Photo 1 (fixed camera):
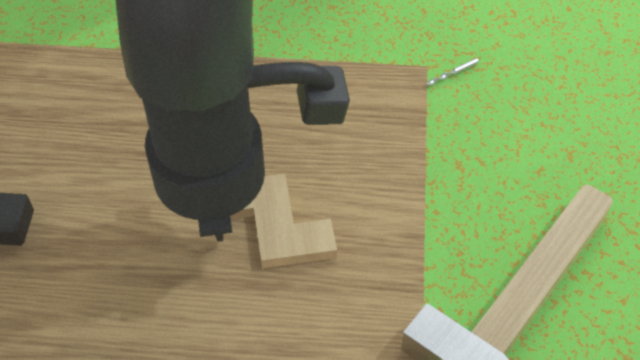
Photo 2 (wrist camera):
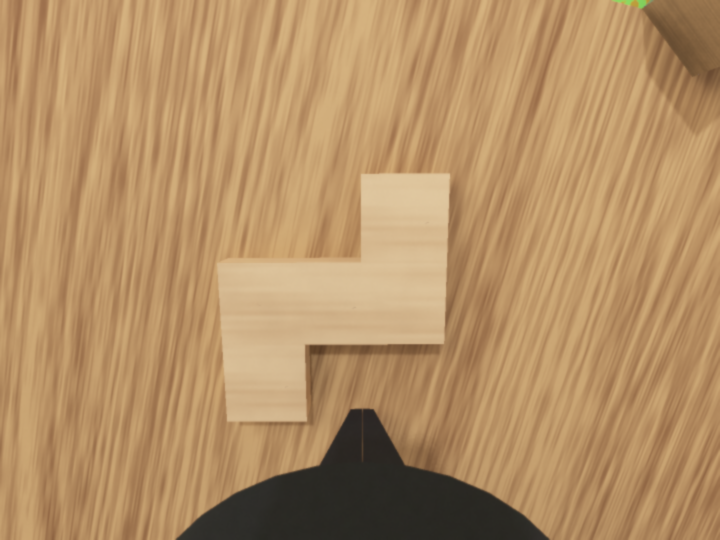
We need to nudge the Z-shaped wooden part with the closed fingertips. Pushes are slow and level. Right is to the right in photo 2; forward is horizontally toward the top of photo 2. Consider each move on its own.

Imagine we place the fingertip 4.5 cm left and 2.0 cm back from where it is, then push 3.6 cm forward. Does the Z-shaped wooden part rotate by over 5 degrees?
Yes

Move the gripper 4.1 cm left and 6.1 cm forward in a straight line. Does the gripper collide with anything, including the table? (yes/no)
yes

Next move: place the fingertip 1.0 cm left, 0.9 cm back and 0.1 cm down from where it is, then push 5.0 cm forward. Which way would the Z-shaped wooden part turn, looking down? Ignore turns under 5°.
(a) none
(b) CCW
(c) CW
a

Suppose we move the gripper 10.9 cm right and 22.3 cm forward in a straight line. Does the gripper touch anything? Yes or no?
Yes

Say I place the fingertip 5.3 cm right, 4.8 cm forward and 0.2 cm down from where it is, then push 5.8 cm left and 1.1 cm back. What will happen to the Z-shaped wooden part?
It slides, and turns clockwise by about 5° (seen from above).

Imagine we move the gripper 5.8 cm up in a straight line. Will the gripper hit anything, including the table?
No.

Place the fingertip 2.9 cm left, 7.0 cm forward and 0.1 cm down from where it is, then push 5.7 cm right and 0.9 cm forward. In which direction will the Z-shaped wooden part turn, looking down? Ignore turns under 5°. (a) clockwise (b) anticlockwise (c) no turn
a

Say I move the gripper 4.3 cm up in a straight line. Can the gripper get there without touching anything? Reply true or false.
true

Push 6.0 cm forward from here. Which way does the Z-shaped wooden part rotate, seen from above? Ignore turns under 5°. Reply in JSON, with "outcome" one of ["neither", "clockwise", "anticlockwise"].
{"outcome": "anticlockwise"}

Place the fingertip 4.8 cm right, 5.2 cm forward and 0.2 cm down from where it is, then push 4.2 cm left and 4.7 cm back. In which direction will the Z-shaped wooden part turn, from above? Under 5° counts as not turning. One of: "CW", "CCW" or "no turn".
CW
